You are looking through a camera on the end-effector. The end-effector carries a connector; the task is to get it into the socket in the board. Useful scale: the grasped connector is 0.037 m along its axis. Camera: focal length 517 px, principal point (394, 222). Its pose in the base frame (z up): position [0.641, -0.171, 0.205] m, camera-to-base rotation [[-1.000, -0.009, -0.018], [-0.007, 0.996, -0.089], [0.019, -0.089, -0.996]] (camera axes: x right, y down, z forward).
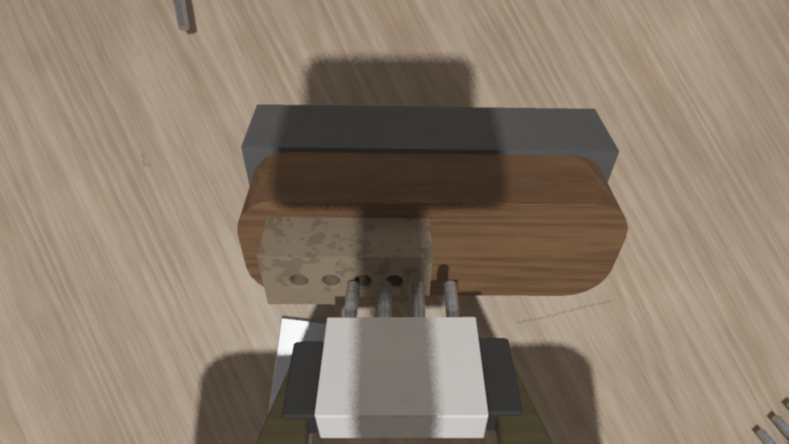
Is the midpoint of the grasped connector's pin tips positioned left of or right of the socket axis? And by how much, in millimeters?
14 mm right
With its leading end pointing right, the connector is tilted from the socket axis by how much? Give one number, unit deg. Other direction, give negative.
1.0
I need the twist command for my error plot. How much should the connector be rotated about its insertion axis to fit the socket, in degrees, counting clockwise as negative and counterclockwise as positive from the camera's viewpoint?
-2.2°
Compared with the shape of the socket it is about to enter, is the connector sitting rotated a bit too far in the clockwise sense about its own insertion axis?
No
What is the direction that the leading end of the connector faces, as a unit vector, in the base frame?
[-0.02, -0.74, -0.68]
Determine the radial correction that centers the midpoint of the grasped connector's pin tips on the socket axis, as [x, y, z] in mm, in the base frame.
[13.7, 0.5, -0.6]
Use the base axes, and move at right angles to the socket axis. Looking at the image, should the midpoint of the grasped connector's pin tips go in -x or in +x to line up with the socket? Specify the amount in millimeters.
14 mm +x
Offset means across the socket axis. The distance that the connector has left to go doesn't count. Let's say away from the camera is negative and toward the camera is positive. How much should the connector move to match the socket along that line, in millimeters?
-1 mm
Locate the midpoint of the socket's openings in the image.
(346, 281)
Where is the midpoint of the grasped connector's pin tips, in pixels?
(401, 285)
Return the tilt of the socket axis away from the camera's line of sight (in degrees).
49.0
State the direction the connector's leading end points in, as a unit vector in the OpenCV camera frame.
[0.01, -0.67, 0.74]
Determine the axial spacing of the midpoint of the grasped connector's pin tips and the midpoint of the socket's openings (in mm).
2
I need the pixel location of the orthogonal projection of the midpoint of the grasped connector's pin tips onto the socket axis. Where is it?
(346, 286)
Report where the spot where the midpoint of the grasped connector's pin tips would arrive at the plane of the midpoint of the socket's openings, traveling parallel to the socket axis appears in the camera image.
(401, 280)
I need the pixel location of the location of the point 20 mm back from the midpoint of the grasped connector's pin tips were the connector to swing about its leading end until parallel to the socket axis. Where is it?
(403, 354)
